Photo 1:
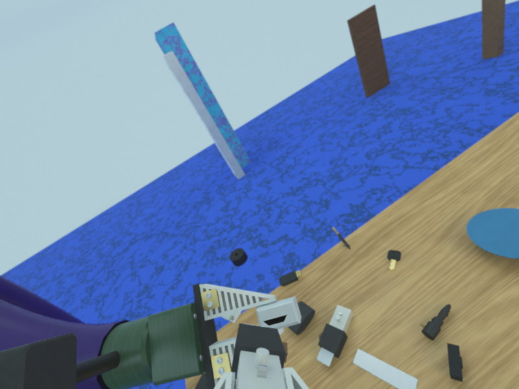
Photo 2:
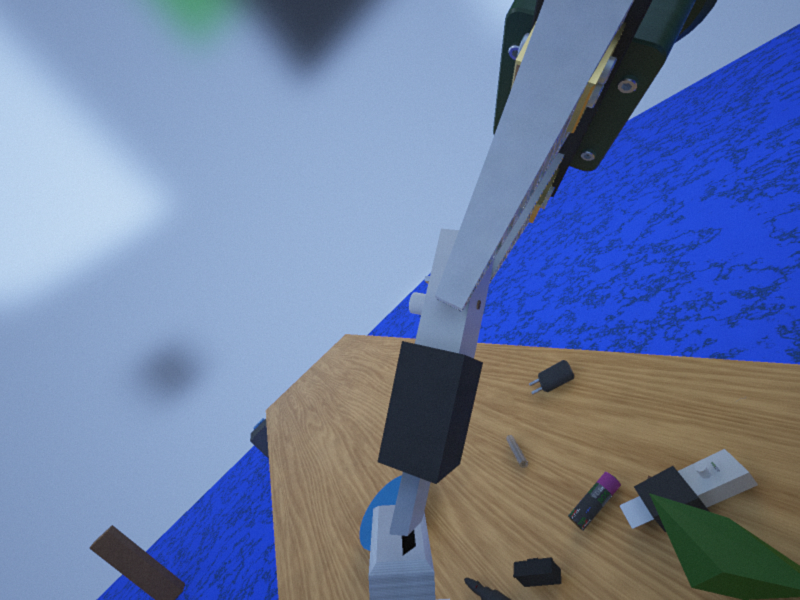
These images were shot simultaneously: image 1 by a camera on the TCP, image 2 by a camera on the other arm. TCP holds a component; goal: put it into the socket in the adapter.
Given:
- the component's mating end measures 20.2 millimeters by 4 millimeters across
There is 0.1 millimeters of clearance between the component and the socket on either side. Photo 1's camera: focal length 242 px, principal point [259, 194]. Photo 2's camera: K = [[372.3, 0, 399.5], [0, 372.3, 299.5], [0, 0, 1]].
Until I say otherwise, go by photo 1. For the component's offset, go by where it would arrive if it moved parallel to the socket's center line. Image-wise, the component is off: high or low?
Low
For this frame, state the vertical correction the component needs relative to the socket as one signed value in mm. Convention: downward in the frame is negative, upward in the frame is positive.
+3.7 mm
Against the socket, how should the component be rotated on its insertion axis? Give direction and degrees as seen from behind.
Anticlockwise 24°
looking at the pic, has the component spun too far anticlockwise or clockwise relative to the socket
clockwise
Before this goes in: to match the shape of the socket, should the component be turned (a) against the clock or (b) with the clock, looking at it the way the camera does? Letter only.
a
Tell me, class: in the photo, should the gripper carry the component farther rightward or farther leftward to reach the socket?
It should carry it farther rightward.
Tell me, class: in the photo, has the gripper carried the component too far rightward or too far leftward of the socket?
It has carried it too far leftward.
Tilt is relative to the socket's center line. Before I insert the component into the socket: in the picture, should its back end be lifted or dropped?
Lifted
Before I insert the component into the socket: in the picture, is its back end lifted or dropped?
Dropped
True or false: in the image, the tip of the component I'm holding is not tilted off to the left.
False
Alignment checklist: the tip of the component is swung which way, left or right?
left
